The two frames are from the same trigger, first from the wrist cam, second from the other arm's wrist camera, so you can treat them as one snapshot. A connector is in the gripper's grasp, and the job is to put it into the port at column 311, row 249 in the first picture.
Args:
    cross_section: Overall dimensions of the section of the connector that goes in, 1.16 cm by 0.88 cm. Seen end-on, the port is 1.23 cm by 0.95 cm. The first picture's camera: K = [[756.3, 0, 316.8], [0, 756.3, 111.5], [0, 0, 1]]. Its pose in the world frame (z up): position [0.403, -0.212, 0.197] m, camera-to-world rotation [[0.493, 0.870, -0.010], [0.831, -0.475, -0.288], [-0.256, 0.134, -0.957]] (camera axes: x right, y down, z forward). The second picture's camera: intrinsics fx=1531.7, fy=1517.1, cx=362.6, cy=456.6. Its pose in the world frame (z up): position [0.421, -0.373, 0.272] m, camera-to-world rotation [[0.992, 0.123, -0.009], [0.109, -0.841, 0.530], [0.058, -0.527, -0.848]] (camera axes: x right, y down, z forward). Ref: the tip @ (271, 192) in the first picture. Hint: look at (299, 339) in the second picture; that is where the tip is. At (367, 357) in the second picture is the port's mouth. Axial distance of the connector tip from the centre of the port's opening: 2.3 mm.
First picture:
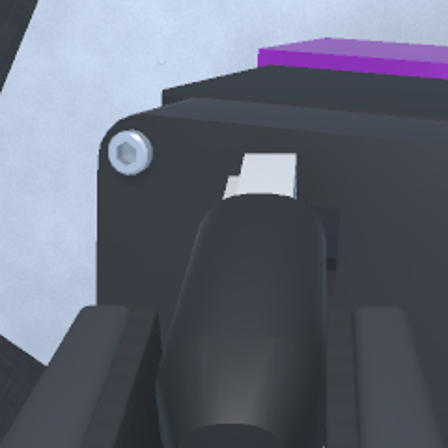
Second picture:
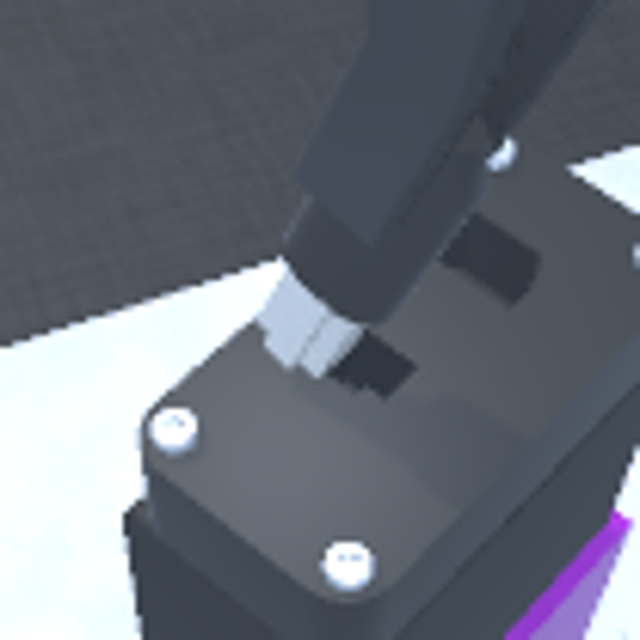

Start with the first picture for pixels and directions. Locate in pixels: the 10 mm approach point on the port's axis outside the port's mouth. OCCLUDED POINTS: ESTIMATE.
(289, 275)
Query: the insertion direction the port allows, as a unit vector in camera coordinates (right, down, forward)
[0.26, -0.13, 0.96]
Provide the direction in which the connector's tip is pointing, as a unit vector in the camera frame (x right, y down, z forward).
[0.01, -0.39, 0.92]
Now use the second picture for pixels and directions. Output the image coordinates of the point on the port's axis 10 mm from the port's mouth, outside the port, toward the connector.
(372, 313)
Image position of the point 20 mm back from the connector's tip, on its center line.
(359, 249)
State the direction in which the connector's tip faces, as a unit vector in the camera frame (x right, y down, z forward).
[-0.40, 0.51, 0.76]
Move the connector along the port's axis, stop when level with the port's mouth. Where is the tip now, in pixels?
(299, 349)
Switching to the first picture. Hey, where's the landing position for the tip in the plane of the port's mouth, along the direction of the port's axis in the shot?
(277, 188)
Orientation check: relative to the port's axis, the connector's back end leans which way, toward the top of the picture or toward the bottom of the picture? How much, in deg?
Down, 15°
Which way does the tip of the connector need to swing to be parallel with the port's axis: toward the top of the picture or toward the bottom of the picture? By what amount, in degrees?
Down, 15°
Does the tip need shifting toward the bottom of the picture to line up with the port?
Yes
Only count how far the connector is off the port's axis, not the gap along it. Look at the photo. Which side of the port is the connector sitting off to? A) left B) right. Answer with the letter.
A
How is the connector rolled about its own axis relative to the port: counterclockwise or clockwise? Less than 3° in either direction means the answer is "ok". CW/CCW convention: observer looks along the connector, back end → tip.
ok
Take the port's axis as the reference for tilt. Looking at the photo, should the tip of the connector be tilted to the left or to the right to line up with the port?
To the right.
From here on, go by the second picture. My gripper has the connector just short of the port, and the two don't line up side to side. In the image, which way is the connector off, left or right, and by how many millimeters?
Left, 9 mm
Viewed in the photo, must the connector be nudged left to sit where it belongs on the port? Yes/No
No
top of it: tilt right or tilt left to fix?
left
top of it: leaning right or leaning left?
right
